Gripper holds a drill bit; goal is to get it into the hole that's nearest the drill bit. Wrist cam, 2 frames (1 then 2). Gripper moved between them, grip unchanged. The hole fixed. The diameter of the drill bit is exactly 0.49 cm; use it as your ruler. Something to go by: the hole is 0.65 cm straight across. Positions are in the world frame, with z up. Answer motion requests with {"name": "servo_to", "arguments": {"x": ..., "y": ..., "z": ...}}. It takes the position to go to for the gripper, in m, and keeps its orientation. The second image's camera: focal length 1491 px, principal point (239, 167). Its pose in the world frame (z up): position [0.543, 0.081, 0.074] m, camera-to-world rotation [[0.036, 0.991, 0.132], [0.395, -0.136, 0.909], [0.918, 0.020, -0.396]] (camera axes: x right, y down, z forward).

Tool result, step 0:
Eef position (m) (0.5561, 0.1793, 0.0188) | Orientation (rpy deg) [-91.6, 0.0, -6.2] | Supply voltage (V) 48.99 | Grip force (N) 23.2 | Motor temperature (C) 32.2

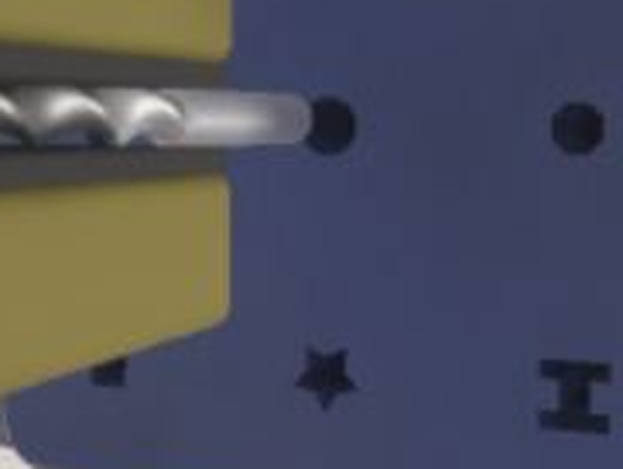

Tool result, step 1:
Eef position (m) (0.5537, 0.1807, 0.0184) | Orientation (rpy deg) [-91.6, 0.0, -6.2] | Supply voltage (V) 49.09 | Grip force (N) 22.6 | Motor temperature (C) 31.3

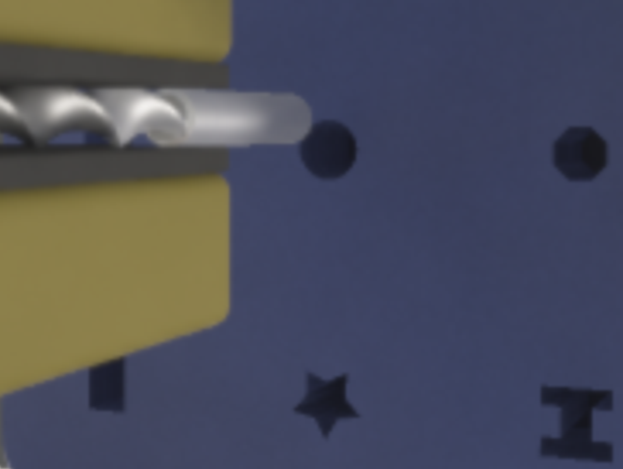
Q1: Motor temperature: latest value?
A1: 31.3 C
